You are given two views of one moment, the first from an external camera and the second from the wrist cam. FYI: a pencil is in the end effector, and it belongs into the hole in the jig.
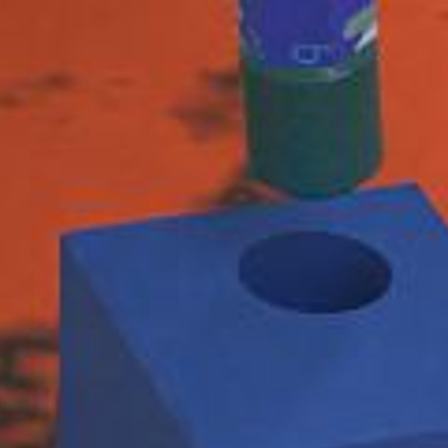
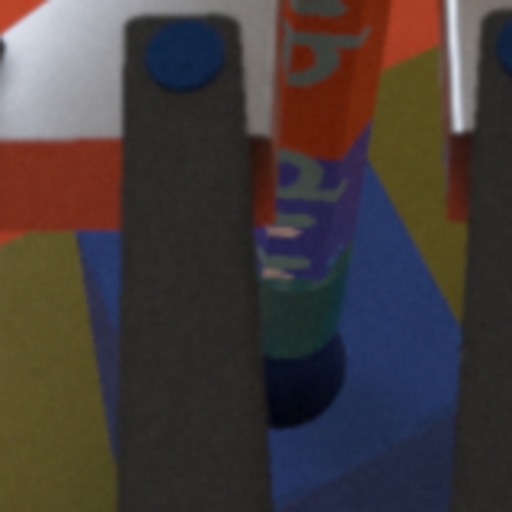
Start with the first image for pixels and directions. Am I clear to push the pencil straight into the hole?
No. Tilt the pencil's rear end 6 deg right and 4 deg to the far side, pivoting on its leading end. Then slide it straight in.
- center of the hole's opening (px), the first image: (314, 272)
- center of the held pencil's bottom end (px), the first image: (316, 167)
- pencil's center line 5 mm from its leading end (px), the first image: (312, 111)
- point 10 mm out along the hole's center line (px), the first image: (321, 158)
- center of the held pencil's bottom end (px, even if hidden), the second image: (285, 310)
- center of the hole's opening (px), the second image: (283, 364)
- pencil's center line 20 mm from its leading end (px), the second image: (303, 173)
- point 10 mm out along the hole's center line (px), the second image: (281, 309)
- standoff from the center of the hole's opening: 9.3 mm
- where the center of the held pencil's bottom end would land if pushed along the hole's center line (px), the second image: (287, 362)
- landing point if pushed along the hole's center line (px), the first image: (310, 272)
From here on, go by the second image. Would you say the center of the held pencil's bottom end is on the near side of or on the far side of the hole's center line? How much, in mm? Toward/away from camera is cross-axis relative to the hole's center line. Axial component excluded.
0.2 mm to the far side
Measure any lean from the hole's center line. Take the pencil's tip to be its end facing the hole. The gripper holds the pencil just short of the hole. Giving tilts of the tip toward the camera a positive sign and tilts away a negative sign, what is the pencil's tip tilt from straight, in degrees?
+4°
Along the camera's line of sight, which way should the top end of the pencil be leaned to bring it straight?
Toward the camera
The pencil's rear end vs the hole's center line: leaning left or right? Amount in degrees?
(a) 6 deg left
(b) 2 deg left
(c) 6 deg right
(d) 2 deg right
c
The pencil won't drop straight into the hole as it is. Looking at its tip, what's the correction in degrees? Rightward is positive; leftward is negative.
+6°
